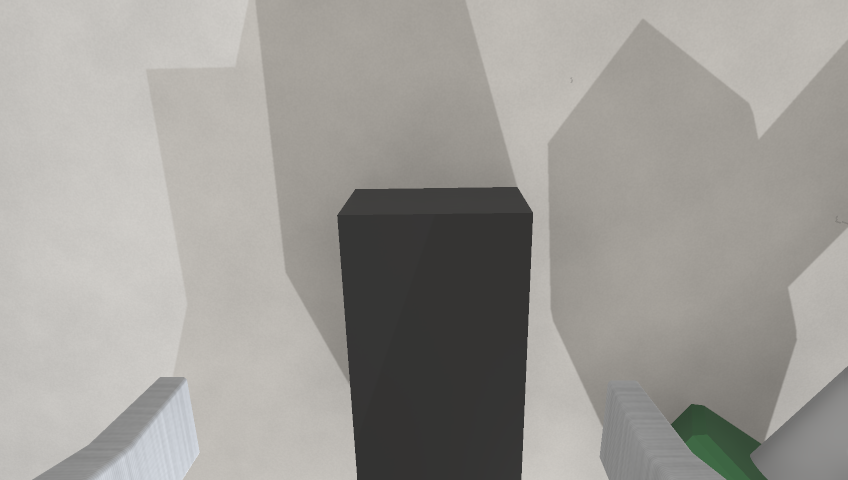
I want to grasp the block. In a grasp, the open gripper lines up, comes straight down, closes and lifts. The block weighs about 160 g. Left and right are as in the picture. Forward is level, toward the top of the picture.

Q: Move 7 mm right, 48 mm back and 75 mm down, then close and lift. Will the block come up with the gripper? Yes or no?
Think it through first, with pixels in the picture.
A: Open fingertips: (316, 400) and (550, 402)
Their height above the table: 9 mm
Way in: clear.
The fingers overlap it by 24 mm from their tips.
Width at the pads: 55 mm
Once gripped, the pads press on it head-on.
Weight: about 160 g
Center of mass: (437, 335), 33 mm horizontally from the middle of where it's gripped
The pads can hold that.
Answer: Yes

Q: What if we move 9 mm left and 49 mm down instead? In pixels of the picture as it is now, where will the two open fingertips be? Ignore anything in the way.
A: (235, 315) and (526, 316)

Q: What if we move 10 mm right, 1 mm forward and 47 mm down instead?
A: (296, 314) and (592, 316)

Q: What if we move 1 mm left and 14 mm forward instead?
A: (180, 358) and (607, 361)

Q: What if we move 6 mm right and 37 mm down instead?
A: (273, 334) and (587, 336)
